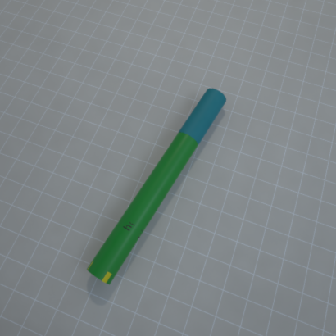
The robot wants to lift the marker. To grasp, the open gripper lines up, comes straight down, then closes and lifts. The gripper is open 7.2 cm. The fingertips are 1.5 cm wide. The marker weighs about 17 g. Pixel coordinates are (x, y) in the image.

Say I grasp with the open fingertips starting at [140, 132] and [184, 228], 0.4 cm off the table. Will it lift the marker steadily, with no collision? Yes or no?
No
